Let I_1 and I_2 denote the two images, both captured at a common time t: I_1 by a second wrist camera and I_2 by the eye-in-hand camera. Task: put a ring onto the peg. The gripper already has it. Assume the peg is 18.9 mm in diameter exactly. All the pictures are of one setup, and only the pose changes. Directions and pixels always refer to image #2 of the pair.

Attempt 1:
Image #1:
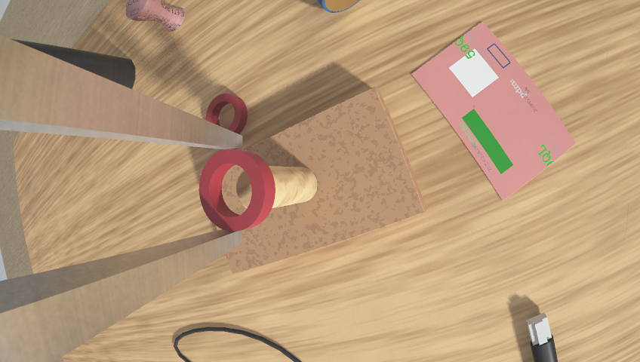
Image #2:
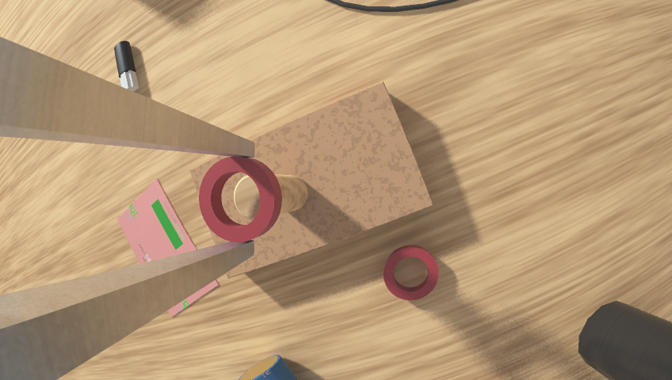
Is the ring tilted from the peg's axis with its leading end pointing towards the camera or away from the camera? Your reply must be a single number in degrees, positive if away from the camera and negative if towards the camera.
0.0
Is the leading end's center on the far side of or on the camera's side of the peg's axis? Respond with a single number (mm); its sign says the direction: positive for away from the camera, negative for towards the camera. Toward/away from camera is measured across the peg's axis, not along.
0
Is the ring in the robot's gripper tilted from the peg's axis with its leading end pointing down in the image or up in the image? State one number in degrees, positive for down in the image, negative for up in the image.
0.0
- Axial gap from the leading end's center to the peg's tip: 8 mm

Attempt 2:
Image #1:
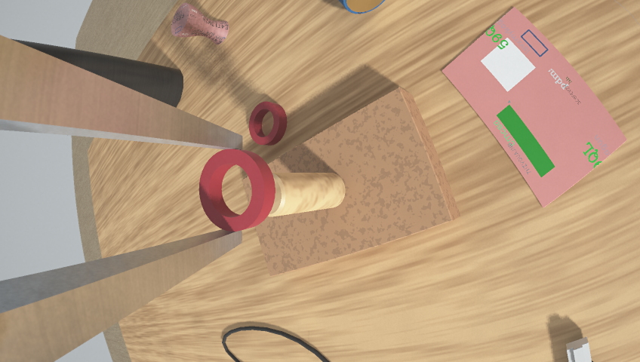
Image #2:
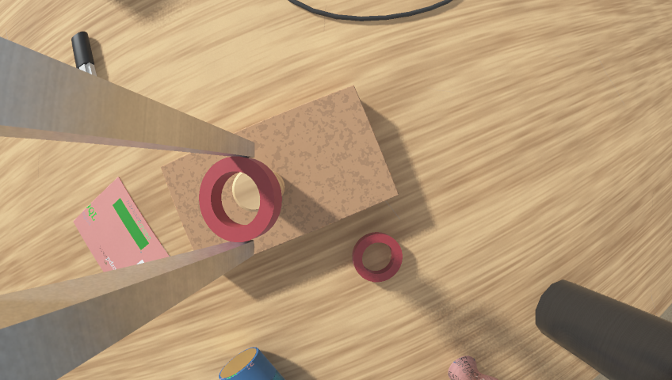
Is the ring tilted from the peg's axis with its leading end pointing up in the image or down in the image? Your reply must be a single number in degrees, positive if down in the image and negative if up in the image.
0.0
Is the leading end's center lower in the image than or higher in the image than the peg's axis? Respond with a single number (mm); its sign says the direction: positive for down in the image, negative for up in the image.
3
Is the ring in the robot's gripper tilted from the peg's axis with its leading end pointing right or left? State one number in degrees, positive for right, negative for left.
14.8
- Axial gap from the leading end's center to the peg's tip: 15 mm

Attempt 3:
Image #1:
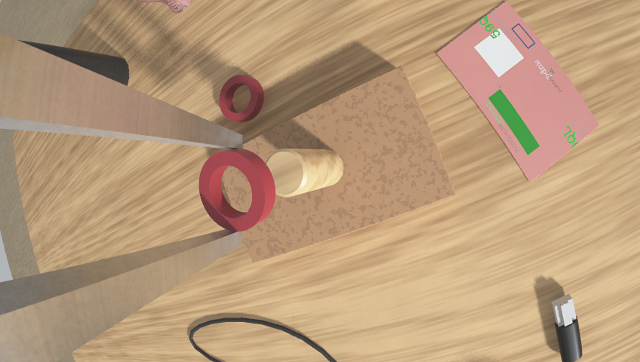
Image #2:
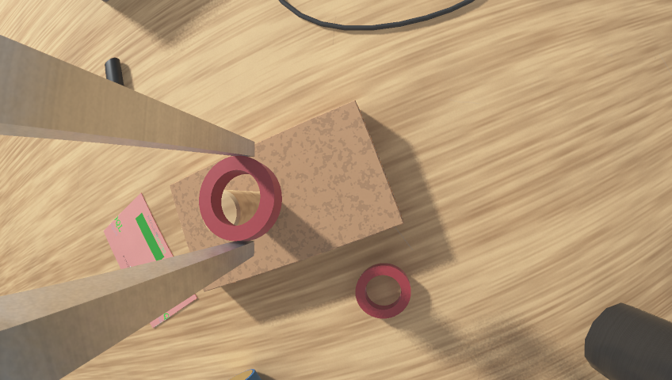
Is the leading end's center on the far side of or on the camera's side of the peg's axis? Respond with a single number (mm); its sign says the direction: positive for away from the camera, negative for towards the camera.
-15
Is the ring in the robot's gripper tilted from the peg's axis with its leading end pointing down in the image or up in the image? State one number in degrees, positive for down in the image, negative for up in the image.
6.8
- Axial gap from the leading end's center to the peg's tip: 7 mm
